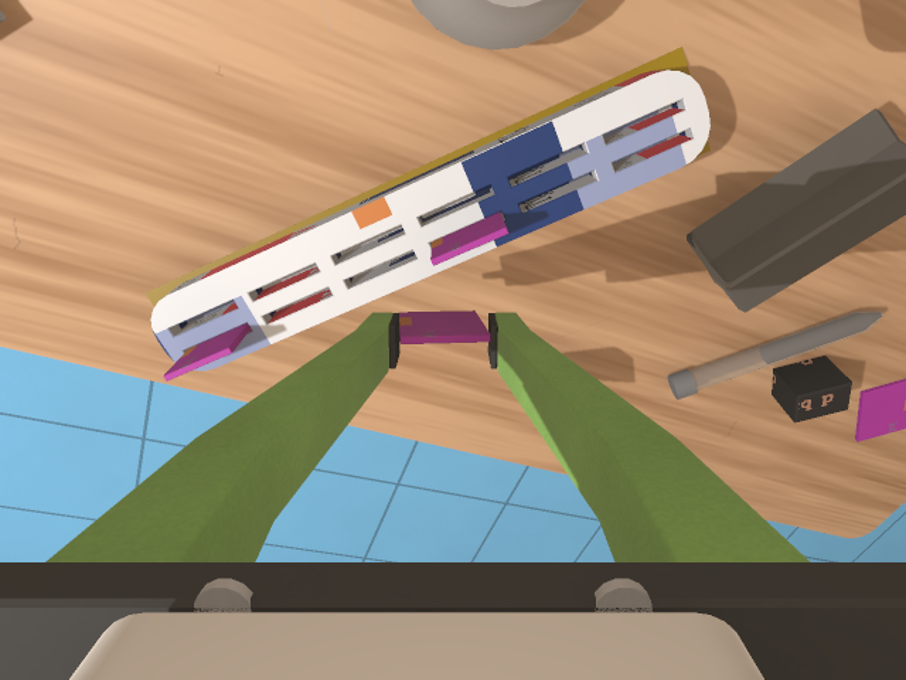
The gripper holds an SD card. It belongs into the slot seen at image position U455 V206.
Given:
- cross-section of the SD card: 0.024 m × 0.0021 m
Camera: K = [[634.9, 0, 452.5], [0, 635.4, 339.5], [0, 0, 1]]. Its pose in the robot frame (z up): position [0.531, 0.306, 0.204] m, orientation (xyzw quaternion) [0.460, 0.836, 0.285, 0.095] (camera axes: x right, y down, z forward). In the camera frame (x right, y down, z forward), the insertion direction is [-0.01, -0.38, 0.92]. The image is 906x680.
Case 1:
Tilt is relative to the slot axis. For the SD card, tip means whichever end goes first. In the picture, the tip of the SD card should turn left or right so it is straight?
right
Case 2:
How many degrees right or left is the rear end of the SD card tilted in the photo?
5° right.
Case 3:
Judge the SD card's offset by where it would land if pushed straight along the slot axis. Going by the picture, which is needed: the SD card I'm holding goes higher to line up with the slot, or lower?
higher
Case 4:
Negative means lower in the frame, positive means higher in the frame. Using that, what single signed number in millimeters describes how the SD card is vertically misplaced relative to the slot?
-31 mm
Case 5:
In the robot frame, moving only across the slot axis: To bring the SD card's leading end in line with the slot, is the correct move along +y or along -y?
-y
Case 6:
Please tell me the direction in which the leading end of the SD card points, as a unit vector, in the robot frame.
[0.28, 0.19, -0.94]
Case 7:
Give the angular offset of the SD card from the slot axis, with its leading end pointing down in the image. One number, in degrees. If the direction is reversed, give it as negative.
8
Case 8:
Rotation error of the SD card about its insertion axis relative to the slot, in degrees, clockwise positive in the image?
+24
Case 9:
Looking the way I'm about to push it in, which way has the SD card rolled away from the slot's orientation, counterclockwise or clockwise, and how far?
Clockwise, 24°.
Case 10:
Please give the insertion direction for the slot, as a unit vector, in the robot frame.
[0.12, 0.19, -0.97]
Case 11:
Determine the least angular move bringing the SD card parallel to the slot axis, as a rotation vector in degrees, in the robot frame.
[-1, 9, 2]
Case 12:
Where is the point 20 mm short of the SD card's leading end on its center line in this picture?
(442, 329)
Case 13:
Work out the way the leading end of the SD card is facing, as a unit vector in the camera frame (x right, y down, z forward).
[-0.10, -0.25, 0.96]
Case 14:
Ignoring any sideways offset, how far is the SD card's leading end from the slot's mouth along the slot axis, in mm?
Hard to tell when looking along the axis: probably 0 to 20 mm. A side view would help.
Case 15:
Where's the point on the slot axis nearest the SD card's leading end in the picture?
(456, 215)
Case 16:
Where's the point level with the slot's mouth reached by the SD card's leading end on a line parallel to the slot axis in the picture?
(437, 300)
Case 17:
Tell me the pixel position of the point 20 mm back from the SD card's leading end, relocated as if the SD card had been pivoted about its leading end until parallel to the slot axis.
(436, 338)
